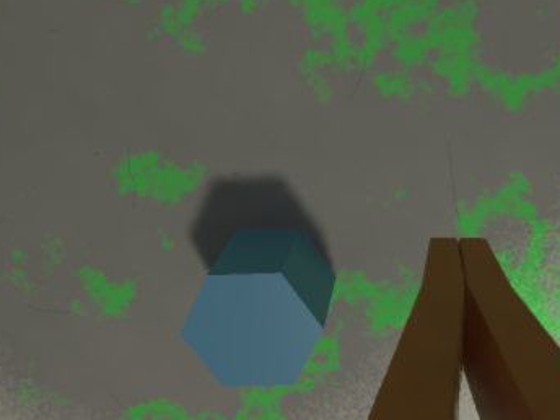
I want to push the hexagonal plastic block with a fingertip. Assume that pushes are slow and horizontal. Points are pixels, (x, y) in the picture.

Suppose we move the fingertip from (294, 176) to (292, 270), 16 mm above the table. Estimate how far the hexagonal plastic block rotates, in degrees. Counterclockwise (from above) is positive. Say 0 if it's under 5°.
-9
